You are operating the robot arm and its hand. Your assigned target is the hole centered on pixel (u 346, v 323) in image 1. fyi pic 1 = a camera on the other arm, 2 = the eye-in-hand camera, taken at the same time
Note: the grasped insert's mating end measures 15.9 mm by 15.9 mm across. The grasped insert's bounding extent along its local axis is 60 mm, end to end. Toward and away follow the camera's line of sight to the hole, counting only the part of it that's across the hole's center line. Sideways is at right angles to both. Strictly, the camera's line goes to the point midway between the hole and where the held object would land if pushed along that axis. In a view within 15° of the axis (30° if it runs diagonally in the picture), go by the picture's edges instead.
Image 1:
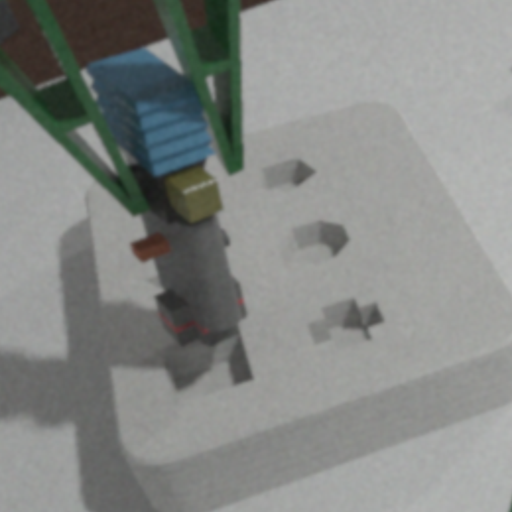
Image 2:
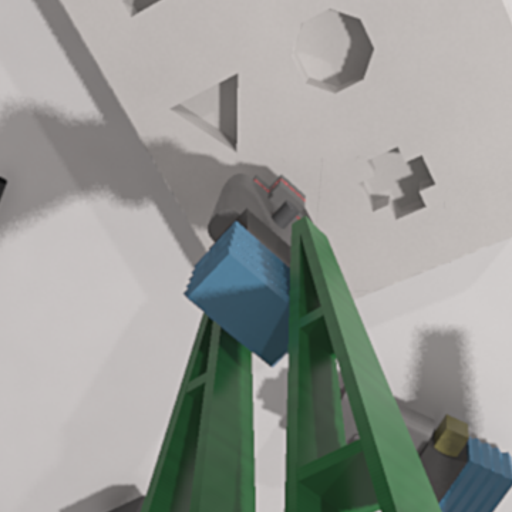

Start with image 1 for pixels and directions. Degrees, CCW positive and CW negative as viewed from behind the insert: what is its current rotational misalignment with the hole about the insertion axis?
20°
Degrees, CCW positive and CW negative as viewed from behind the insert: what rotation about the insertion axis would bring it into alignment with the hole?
-20°
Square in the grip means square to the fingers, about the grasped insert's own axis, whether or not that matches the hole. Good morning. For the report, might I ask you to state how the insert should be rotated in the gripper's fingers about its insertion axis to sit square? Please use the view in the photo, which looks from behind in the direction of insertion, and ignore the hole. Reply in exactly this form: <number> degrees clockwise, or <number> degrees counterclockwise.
11 degrees clockwise
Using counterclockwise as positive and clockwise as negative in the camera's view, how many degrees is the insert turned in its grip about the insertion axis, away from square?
+11°
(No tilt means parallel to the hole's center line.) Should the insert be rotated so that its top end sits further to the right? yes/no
no
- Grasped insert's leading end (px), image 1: (206, 324)
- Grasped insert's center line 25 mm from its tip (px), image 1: (181, 230)
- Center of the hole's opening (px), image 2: (396, 184)
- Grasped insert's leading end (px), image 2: (271, 207)
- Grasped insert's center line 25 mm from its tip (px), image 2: (264, 243)
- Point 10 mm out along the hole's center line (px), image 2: (395, 198)
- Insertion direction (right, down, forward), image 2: [0.16, -0.43, 0.89]
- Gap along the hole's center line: 5 mm
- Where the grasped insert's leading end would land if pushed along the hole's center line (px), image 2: (274, 200)
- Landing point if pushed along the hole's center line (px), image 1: (213, 340)
